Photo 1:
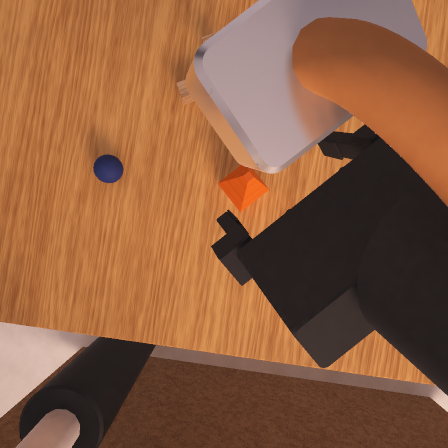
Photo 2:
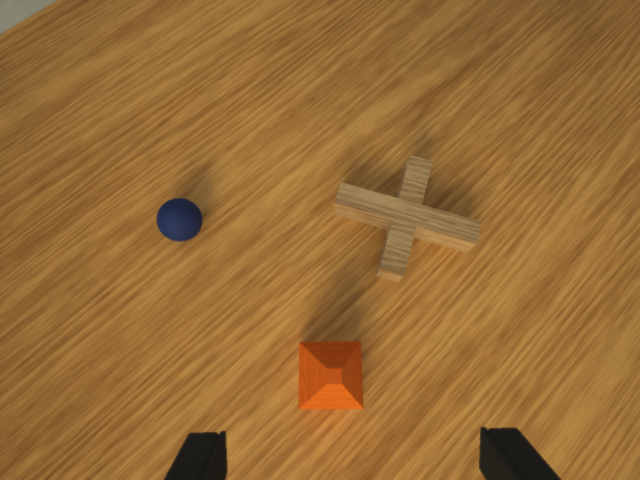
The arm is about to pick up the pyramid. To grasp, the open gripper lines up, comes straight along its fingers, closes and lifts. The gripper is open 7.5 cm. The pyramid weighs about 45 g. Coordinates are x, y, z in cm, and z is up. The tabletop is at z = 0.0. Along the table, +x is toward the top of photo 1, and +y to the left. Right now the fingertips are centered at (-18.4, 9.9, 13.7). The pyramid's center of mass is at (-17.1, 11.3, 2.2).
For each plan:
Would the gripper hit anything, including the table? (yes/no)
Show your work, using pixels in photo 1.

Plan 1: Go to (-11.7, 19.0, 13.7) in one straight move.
Path of the gripper's tip: (276, 182) to (143, 83)
Height above the table: 13.7 cm to 13.7 cm
Nothing is in the way.
Answer: no
